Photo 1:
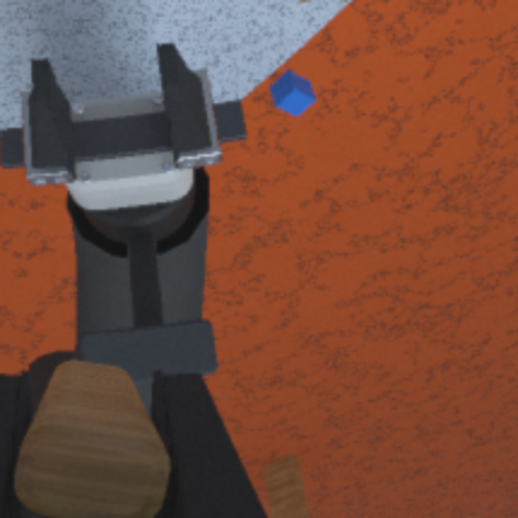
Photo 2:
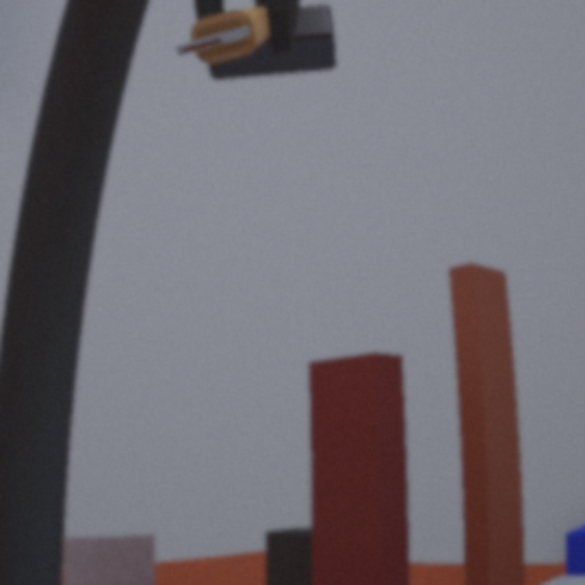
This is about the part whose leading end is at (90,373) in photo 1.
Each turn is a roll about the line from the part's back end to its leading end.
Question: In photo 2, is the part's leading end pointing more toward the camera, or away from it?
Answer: toward

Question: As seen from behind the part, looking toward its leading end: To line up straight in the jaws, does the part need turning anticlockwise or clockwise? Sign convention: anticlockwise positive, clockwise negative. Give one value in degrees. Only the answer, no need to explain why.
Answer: 10

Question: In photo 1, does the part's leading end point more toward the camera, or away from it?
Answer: away
